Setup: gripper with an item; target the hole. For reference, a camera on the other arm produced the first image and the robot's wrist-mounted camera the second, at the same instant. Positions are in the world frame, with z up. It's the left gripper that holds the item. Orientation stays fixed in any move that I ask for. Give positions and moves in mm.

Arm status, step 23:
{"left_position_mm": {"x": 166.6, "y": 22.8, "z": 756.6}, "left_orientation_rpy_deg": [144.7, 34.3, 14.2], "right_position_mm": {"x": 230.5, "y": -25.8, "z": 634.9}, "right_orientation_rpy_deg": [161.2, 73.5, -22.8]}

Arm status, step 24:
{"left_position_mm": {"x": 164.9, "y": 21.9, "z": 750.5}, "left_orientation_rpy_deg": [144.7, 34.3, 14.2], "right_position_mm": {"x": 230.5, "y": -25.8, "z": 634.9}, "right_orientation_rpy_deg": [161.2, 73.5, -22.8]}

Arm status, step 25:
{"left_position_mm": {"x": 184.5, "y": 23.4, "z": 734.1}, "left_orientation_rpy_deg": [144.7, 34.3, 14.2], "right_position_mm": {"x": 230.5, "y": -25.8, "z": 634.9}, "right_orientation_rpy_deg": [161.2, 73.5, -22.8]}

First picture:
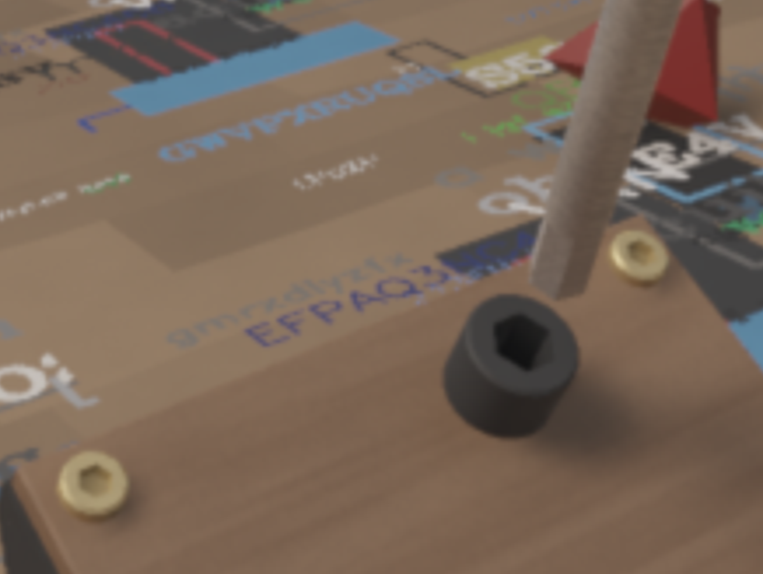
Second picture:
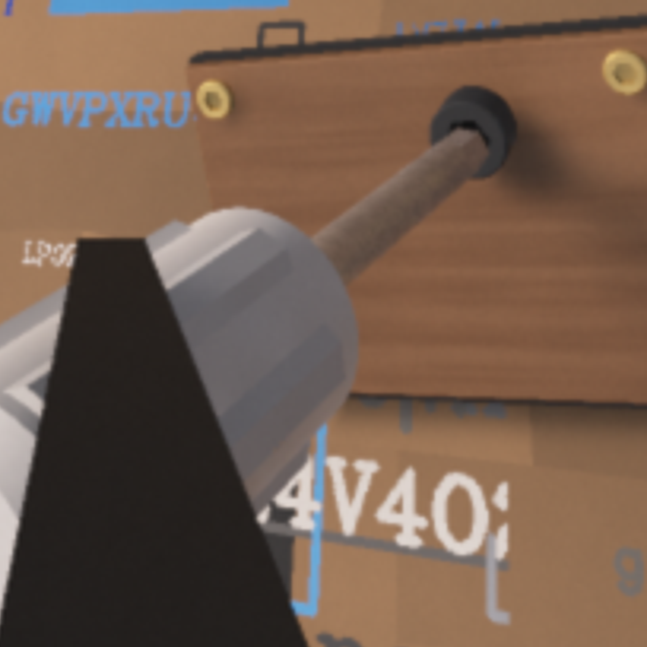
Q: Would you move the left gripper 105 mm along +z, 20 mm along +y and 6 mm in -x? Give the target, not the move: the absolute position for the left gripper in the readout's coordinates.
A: {"x": 178.5, "y": 43.4, "z": 839.1}
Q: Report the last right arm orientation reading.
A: [161.2, 73.5, -22.8]
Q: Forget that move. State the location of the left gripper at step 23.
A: {"x": 166.6, "y": 22.8, "z": 756.6}
